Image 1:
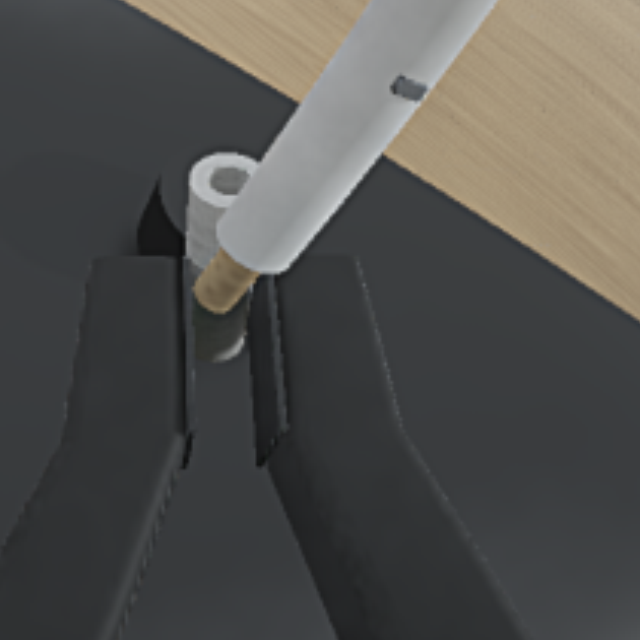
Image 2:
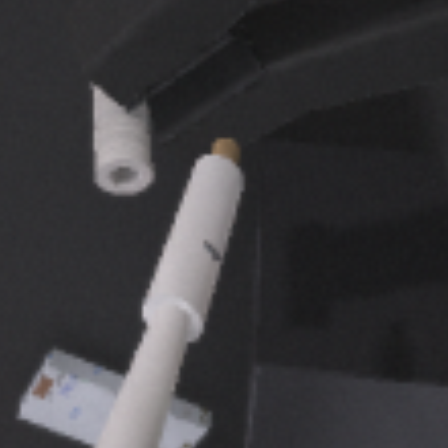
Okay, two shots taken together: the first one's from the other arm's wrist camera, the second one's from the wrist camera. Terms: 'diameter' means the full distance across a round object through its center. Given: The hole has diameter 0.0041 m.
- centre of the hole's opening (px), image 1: (229, 179)
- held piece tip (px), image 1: (213, 295)
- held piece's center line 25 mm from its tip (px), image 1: (398, 50)
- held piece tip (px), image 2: (227, 149)
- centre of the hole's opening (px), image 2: (124, 177)
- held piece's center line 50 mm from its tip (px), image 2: (133, 433)
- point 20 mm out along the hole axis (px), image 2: (128, 307)
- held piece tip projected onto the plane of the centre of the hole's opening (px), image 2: (226, 145)
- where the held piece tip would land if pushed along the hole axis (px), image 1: (212, 301)

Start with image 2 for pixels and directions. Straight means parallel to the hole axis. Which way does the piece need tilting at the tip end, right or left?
Left

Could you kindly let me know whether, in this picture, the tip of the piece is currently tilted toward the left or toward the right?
The tip is tilted toward the right.

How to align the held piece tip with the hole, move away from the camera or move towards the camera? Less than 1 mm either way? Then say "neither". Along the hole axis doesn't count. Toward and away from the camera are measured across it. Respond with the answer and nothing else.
away

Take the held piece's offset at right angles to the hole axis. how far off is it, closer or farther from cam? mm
closer, 5.3 mm

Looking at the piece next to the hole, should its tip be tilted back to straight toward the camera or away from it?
Its tip should be tilted back toward the camera.

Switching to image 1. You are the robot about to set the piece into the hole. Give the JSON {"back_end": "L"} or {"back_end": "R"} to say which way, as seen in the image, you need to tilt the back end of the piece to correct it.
{"back_end": "L"}
